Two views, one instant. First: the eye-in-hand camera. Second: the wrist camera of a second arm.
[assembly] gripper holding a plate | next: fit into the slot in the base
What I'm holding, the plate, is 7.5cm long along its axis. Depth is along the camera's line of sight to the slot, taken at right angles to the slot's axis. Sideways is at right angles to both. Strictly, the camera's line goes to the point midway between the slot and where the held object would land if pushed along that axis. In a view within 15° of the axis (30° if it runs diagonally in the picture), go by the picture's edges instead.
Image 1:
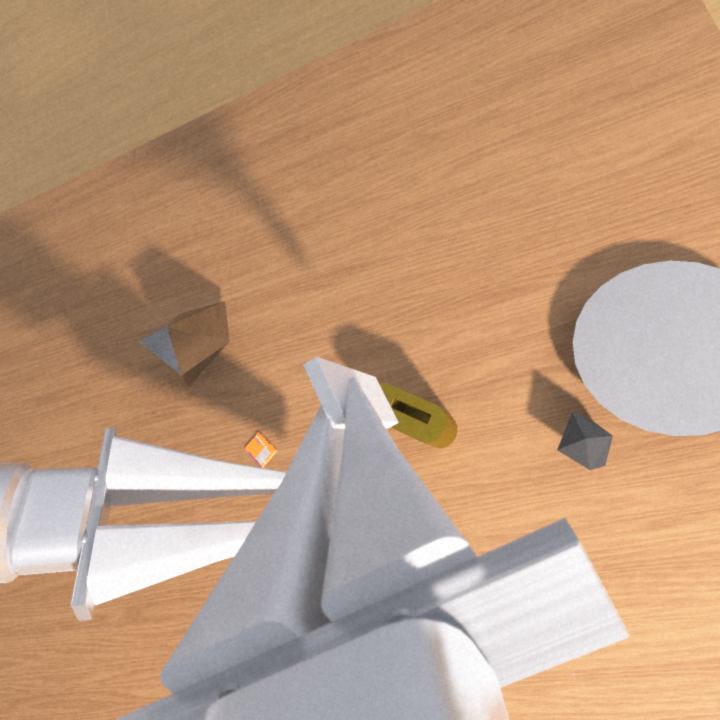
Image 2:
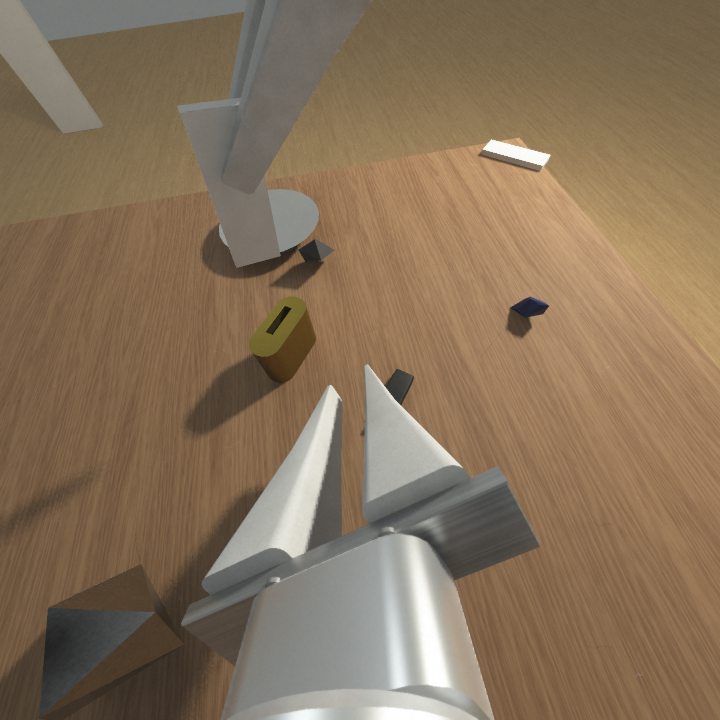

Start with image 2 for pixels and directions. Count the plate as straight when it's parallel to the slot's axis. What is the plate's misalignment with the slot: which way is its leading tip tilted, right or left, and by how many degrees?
Left, 7 degrees

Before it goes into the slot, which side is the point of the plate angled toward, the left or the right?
It's angled toward the left.

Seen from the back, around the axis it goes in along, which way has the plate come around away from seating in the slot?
Clockwise

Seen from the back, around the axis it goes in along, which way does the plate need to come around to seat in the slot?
Counterclockwise
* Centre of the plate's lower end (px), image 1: (381, 402)
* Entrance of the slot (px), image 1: (410, 410)
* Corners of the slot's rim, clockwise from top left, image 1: (394, 398), (431, 414), (427, 424), (390, 407)
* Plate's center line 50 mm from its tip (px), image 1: (348, 396)
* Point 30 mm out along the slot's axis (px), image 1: (397, 403)
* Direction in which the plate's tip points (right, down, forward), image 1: [0.32, 0.14, 0.94]
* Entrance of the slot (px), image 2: (278, 319)
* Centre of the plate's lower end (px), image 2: (257, 258)
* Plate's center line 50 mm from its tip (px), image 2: (233, 171)
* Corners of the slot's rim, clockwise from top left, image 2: (284, 305), (291, 308), (272, 334), (265, 331)
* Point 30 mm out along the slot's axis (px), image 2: (265, 292)
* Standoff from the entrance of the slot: 59.3 mm
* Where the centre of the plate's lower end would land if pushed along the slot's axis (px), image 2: (284, 319)
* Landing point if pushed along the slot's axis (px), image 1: (410, 417)
